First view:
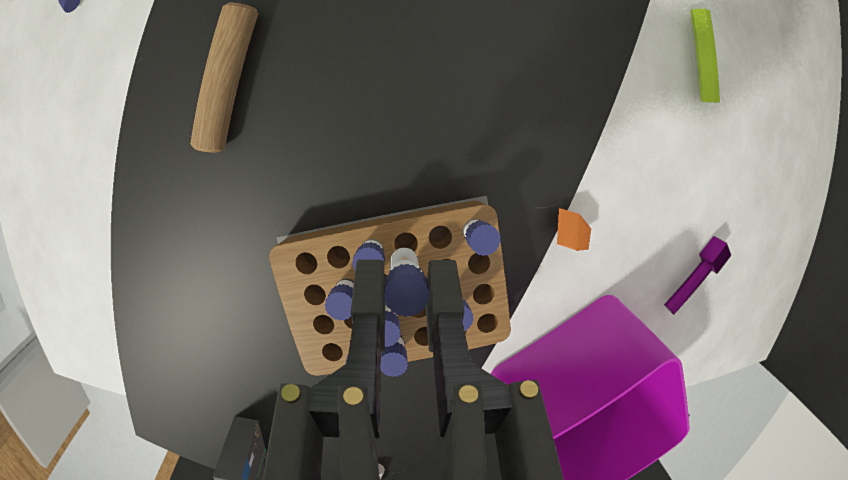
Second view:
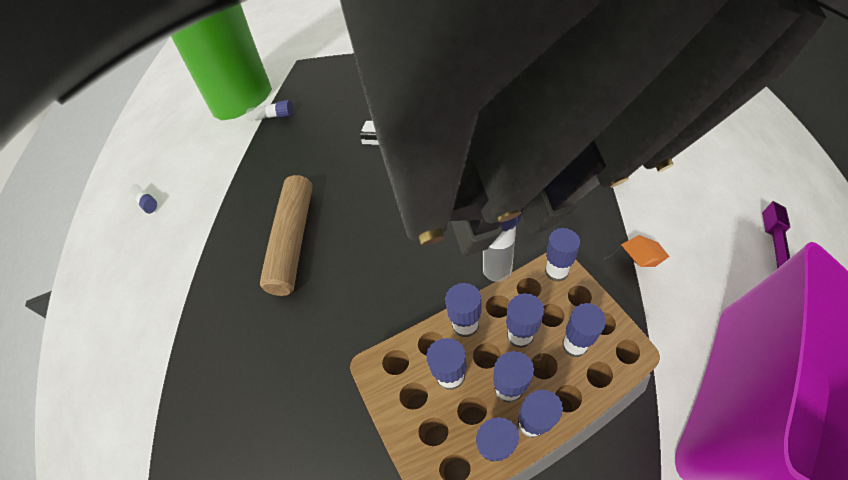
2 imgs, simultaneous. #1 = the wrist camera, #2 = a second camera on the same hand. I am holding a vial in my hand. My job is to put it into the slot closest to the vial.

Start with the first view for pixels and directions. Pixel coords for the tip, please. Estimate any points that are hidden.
(404, 260)

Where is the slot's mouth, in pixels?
(406, 243)

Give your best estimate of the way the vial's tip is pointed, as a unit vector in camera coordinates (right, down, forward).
[-0.07, -0.20, 0.98]

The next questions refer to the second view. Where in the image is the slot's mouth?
(498, 306)

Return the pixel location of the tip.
(497, 270)

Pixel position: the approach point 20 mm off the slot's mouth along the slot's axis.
(499, 283)

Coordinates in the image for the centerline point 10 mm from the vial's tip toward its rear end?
(498, 255)

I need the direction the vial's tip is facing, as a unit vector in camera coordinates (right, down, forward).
[0.14, 0.64, 0.75]

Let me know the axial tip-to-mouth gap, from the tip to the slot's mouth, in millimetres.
30.6

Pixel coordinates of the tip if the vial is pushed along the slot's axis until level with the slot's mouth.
(495, 308)

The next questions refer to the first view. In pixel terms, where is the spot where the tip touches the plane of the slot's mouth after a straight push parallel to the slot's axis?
(403, 244)

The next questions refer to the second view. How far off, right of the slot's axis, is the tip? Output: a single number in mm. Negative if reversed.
-1.2

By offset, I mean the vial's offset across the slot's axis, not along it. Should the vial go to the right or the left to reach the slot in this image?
The right

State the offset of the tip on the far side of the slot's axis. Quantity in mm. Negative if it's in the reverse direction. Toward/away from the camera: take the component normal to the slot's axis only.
-1.1

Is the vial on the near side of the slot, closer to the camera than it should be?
Yes
